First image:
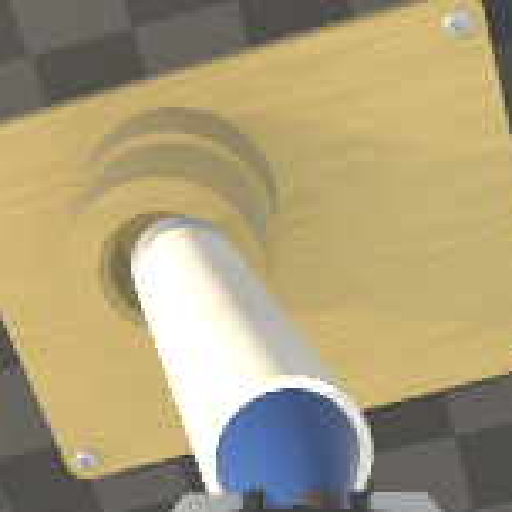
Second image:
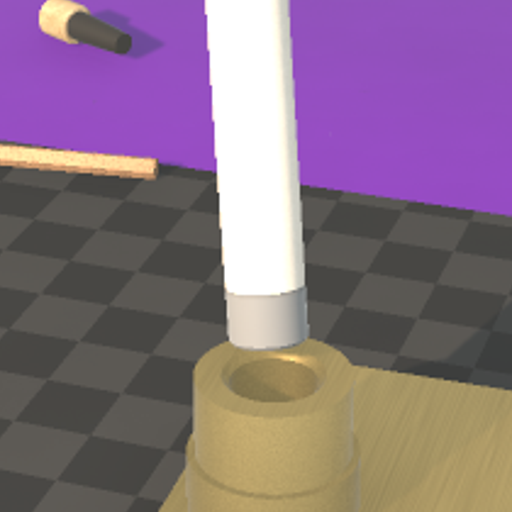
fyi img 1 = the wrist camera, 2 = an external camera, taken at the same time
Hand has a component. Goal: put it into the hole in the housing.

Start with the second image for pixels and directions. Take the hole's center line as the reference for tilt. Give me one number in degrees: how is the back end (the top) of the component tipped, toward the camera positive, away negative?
-15°
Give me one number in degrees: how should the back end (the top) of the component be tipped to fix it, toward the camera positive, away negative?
+15°
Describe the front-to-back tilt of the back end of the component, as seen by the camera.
Leaning away from the camera
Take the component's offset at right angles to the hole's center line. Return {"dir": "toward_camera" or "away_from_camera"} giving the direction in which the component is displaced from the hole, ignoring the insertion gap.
{"dir": "away_from_camera"}
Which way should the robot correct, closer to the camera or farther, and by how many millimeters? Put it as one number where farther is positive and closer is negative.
-6 mm
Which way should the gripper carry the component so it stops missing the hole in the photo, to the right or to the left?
It should carry it to the right.
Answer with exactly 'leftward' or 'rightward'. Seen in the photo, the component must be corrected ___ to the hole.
rightward
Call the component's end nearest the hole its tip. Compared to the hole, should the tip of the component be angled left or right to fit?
Left.
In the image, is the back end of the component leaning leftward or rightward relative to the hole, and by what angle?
Leftward, 4°
